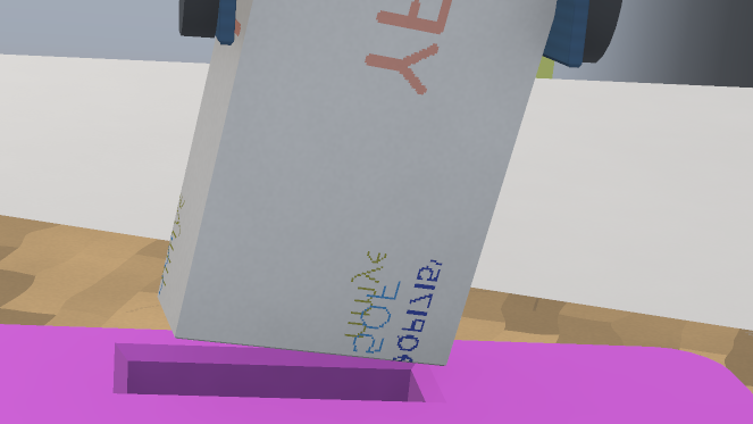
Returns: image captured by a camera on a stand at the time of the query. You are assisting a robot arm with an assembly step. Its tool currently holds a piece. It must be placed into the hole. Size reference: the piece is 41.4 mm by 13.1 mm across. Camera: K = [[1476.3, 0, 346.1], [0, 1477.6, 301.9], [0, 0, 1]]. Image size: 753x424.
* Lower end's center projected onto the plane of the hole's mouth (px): (299, 371)
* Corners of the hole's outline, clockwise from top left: (128, 348), (412, 357), (430, 396), (127, 388)
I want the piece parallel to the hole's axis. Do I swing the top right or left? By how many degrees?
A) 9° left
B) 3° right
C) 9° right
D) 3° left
A
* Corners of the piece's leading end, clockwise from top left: (156, 298), (416, 328), (445, 367), (174, 339)
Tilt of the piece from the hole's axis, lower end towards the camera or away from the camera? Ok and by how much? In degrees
Away, 2°
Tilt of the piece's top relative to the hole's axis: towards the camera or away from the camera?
Towards
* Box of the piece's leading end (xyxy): [156, 298, 445, 367]
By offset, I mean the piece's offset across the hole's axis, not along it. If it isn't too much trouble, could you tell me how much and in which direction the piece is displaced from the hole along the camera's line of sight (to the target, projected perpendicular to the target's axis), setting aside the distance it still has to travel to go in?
0.9 mm away from the camera
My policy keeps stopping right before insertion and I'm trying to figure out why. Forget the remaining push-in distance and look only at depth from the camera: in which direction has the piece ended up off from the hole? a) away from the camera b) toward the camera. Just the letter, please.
a
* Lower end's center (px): (302, 333)
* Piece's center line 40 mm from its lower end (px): (372, 71)
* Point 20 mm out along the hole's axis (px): (287, 242)
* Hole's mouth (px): (276, 372)
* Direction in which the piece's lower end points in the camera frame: [-0.25, 0.90, 0.36]
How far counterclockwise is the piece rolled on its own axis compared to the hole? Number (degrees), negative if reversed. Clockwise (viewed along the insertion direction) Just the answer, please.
10
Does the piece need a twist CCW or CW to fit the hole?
It needs a 10° twist CW.
